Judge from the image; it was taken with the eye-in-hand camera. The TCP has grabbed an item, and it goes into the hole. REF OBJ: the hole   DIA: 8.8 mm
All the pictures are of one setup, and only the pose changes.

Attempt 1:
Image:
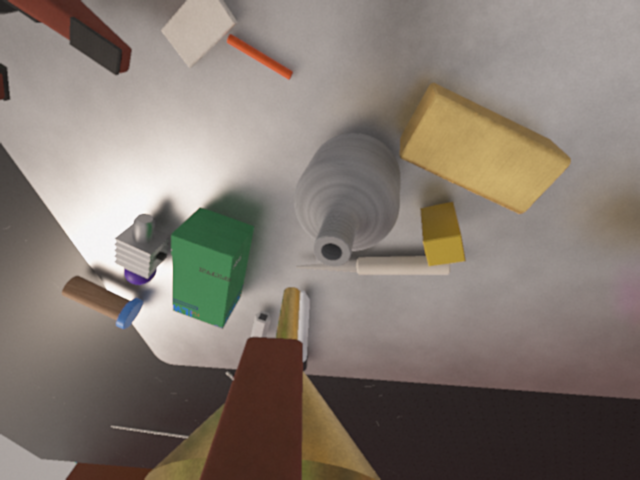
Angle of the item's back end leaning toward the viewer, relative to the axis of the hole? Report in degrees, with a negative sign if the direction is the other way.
-2
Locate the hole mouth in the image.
(331, 252)

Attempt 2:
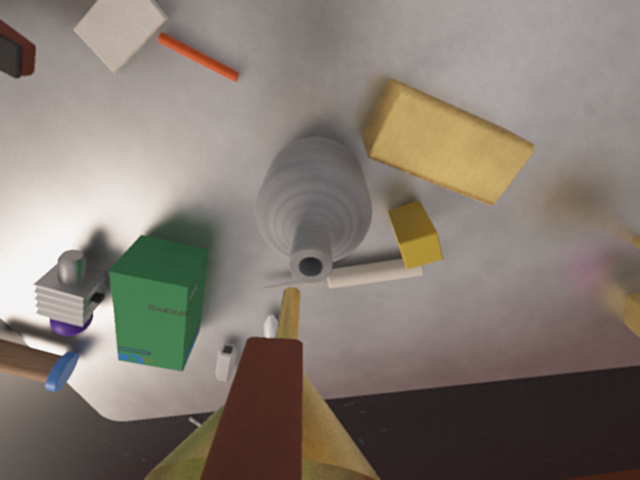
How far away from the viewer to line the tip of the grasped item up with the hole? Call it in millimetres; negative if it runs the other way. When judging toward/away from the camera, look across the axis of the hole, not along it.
-5.8
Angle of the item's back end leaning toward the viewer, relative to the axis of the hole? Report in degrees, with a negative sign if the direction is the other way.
-7
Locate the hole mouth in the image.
(310, 266)

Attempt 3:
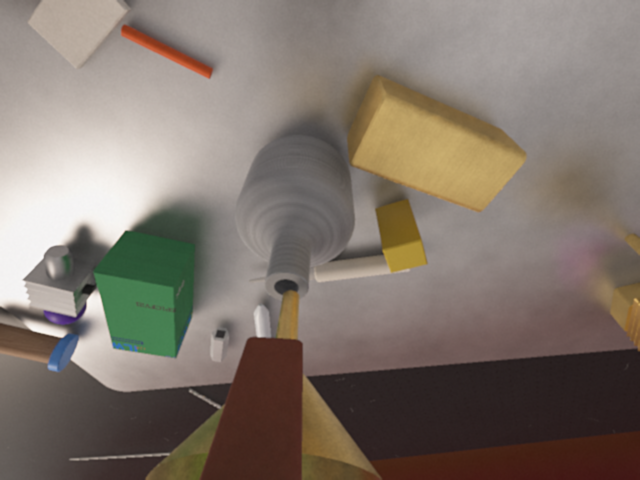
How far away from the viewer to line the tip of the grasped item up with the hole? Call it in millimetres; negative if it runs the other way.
-1.0
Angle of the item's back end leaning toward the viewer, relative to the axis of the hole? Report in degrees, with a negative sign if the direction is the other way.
2
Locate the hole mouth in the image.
(286, 287)

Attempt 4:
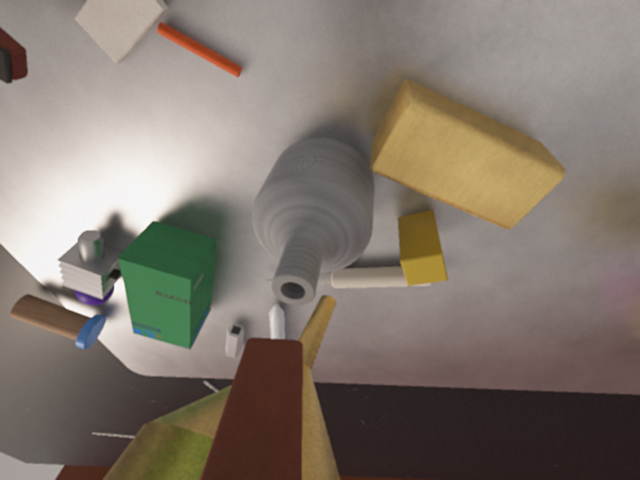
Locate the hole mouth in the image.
(292, 291)
